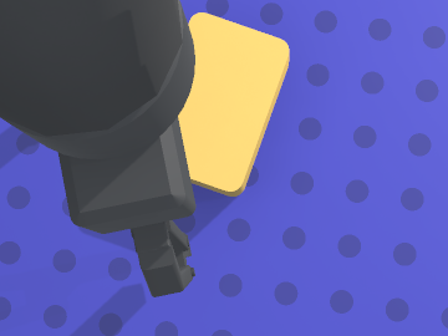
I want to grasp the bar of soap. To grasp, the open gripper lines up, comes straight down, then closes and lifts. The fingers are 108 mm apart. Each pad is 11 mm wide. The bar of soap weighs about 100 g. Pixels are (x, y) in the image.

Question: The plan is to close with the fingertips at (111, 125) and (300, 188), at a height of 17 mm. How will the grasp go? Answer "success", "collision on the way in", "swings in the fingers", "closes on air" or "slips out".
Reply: success
